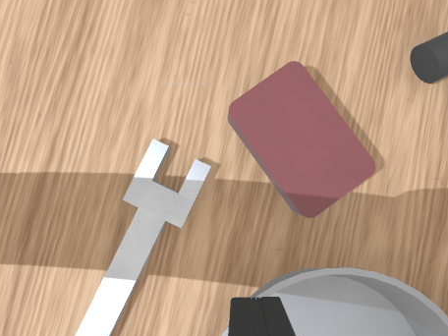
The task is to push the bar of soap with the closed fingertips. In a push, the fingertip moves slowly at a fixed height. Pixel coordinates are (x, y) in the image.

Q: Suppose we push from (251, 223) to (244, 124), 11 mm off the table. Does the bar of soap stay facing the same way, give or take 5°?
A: No.
